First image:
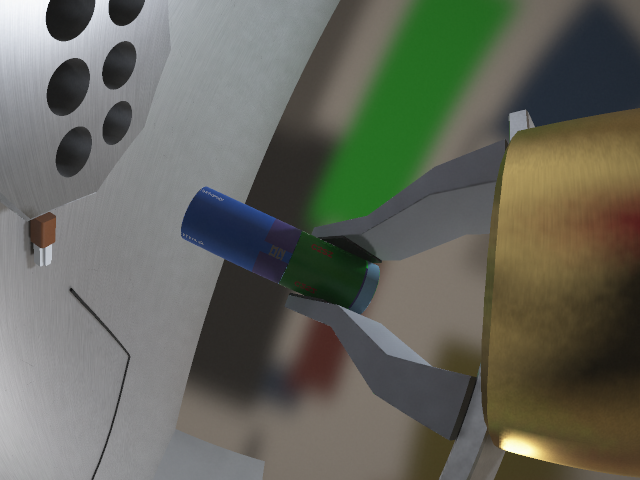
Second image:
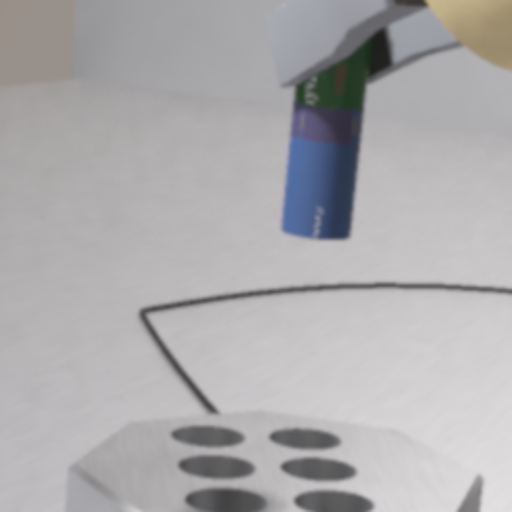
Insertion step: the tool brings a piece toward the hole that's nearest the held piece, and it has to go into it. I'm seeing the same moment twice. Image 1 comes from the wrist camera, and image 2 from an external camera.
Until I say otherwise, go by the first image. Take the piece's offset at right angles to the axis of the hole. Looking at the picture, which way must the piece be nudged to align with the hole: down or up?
Up
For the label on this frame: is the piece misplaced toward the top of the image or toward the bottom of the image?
Bottom
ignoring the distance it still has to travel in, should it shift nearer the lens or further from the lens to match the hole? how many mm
nearer the lens, 3.9 mm
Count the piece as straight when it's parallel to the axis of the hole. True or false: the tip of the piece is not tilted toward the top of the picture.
False
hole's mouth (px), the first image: (74, 152)
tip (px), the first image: (194, 212)
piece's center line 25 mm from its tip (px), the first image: (255, 241)
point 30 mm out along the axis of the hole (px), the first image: (123, 174)
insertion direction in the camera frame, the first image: [-0.91, -0.39, -0.11]
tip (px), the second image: (315, 234)
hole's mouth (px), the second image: (305, 438)
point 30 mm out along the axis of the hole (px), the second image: (312, 343)
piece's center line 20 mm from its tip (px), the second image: (322, 168)
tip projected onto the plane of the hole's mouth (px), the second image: (299, 434)
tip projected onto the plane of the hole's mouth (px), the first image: (77, 159)
